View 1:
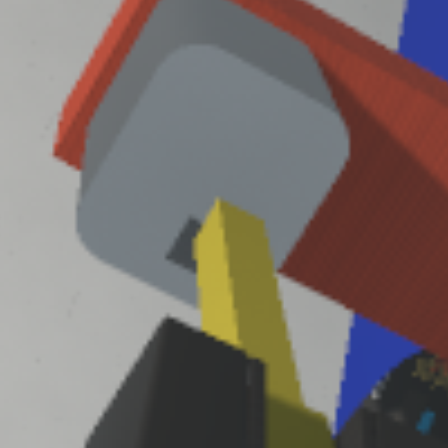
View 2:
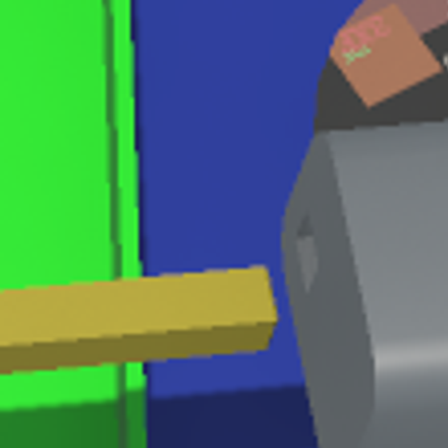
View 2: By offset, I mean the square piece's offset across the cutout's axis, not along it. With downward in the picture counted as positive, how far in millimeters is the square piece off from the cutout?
+6.5 mm

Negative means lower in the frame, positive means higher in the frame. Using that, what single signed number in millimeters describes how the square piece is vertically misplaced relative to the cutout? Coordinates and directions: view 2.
-6.5 mm

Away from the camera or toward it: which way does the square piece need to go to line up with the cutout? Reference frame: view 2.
away
